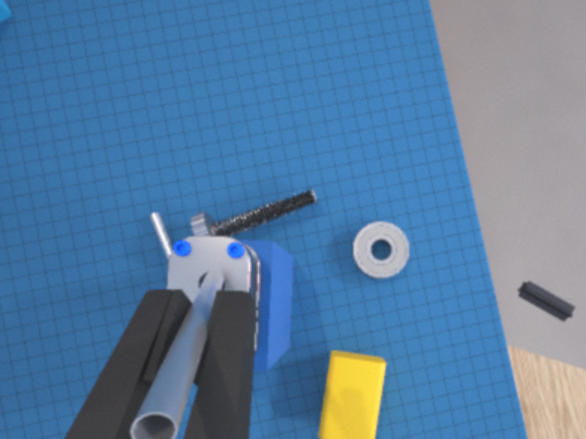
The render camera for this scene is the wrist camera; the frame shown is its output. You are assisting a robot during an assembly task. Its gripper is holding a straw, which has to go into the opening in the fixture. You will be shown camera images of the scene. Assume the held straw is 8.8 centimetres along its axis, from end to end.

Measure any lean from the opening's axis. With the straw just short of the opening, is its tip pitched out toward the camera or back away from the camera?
Back away from the camera

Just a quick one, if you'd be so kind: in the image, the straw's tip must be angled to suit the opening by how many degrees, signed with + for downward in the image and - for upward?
+16°

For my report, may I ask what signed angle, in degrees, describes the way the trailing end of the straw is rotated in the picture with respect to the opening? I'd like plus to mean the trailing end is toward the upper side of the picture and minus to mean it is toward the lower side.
-16°

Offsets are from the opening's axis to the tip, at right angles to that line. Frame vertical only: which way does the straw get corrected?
Toward the bottom

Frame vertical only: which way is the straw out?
Toward the top

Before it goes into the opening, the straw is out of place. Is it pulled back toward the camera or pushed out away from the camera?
Pulled back

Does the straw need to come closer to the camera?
No.

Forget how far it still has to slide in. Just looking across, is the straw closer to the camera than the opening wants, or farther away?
closer
